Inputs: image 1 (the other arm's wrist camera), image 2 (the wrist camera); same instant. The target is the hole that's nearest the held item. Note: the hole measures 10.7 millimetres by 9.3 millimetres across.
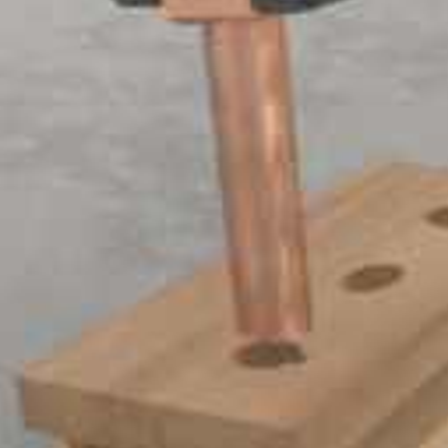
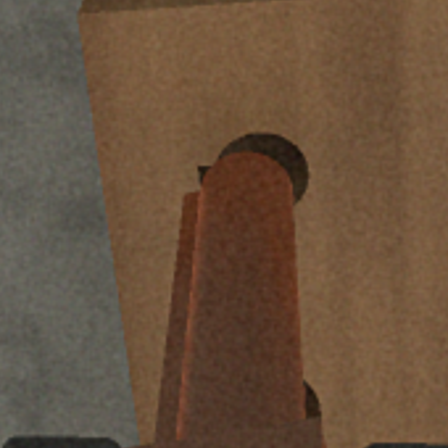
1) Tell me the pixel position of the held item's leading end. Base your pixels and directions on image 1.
x=269, y=326
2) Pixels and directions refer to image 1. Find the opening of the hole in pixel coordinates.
x=266, y=354
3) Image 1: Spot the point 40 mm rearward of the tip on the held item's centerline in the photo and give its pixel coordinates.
x=236, y=12
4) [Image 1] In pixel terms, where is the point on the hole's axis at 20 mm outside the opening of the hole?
x=250, y=208
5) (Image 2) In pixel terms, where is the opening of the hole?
x=261, y=175
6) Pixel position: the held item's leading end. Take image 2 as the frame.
x=246, y=193
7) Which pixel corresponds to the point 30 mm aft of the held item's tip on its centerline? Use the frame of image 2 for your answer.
x=242, y=398
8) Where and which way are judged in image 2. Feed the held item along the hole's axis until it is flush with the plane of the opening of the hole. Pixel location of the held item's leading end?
x=246, y=171
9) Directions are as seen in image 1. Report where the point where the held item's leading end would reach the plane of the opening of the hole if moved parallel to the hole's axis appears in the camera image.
x=273, y=357
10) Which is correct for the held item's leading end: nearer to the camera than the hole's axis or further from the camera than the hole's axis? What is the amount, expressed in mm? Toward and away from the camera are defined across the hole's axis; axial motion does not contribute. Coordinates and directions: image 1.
nearer, 1 mm
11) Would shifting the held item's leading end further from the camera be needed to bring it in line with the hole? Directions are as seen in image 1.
yes
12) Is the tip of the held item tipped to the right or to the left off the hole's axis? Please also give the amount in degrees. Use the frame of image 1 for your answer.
0°
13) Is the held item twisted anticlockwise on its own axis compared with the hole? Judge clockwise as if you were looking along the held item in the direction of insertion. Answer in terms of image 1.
yes
